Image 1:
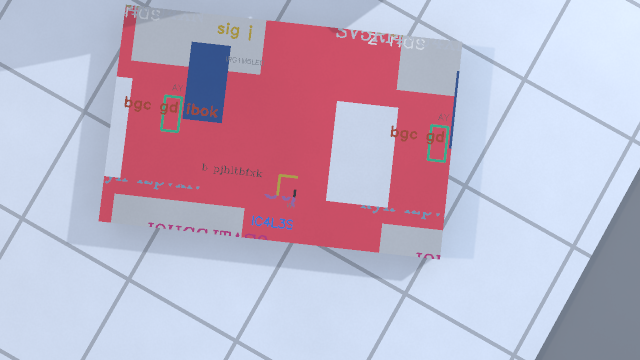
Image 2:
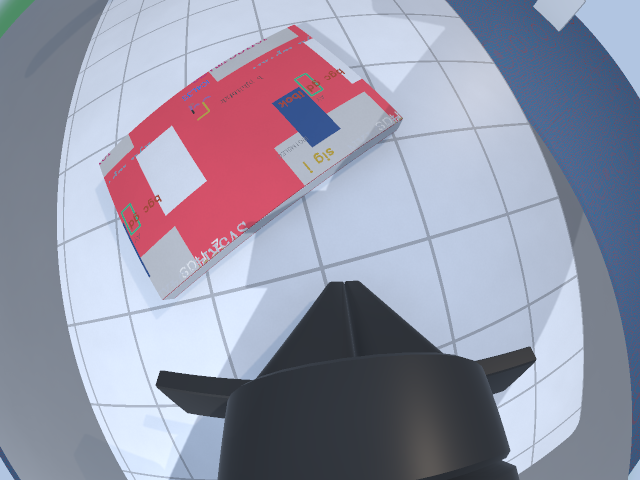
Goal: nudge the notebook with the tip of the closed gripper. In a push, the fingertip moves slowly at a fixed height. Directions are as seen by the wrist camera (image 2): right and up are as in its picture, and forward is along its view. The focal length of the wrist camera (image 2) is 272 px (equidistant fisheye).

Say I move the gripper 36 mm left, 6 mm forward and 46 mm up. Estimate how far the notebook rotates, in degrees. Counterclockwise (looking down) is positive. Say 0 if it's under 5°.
0
